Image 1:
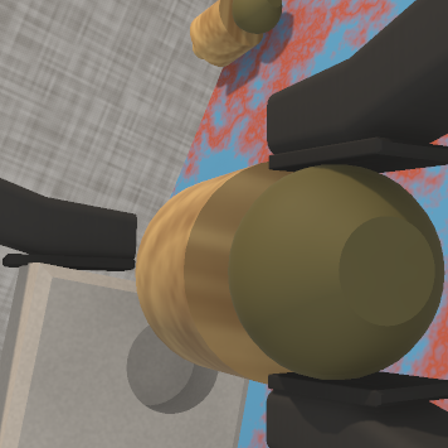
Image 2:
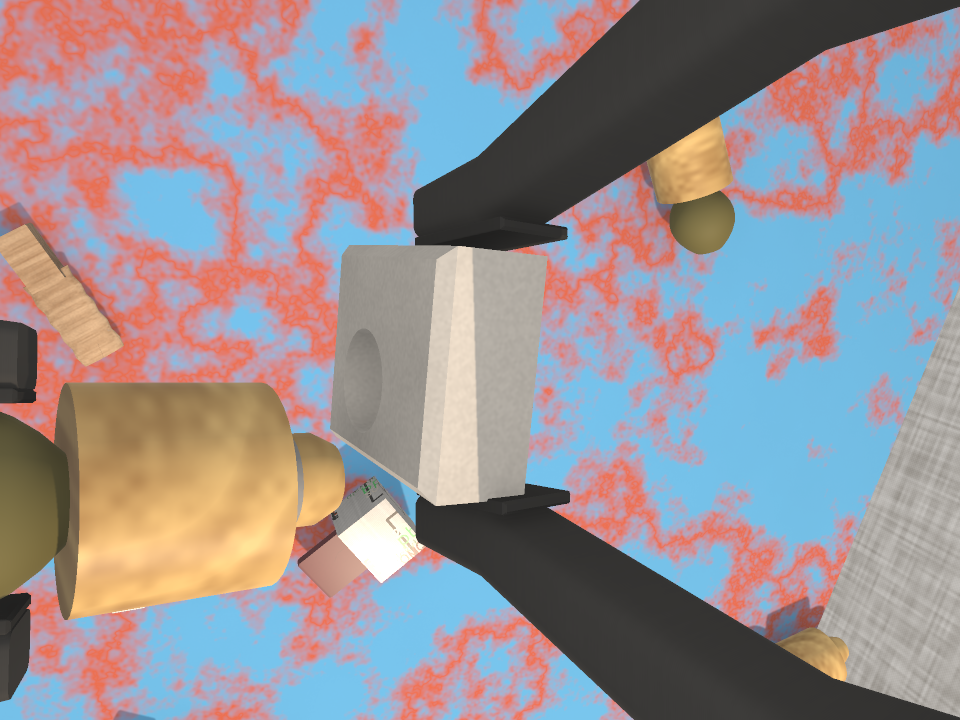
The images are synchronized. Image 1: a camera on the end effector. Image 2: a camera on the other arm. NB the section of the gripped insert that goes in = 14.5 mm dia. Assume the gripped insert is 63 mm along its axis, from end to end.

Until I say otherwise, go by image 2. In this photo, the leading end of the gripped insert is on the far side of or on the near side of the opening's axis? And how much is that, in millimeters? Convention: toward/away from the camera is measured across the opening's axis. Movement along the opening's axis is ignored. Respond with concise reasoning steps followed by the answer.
Image 2: tip at (330, 476), opening at (361, 380)
Image 1: tip at (209, 274), opening at (174, 365)
Let g be the gap along the axis, d the offset away from image 2's camera, and s the offset downward in image 2
s ≈ 15.2 mm
In image 2 it looks 4.8 mm out along the axis: 0.93 g + 0.36 d - 0.03 s = 4.8
In image 1 it looks 1.7 mm out along the axis: 0.36 g + 0.88 d - 0.29 s = 1.7
Solving: g = 3.5 mm, d = 5.5 mm
=> 5.5 mm to the far side

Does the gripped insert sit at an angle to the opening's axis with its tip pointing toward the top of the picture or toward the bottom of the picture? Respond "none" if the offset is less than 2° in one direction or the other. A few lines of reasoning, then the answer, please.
Tip at (330, 476)
30 mm back along its center line: (126, 493)
If it were straight, that would be at (123, 489)
The difference has a component of 2.9 px toward the bottom of the picture
At about 7.31 px/mm, that's 2.9 / 7.31 = 0.4 mm
Its back end leans asin(0.4 / 30) = 1° that way, so its tip points toward the top of the picture
=> none

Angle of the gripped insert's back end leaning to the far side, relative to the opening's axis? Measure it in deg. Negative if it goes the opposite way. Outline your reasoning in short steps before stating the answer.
If it were straight, the gripped insert would be seen about 71° from end-on
It's seen about 66° from end-on
Its back end leans 71 - 66 = 5° to the near side, so its tip points to the far side
=> -5

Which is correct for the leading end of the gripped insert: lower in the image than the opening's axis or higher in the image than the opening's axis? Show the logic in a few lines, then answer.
Tip at (330, 476), opening at (361, 380)
Gap along the axis ≈ 3.4 mm
Pushed straight in, it lands at (350, 475)
Its miss has a component of 94.7 px toward the bottom of the picture
Scale that way ≈ 6.23 px/mm
Offset = 94.7 / 6.23 = 15.2 mm
=> lower
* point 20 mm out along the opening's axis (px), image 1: (221, 376)
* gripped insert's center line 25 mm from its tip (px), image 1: (261, 273)
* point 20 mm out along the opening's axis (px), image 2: (231, 379)
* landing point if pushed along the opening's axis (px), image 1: (201, 274)

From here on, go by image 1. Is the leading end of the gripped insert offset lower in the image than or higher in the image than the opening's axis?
higher
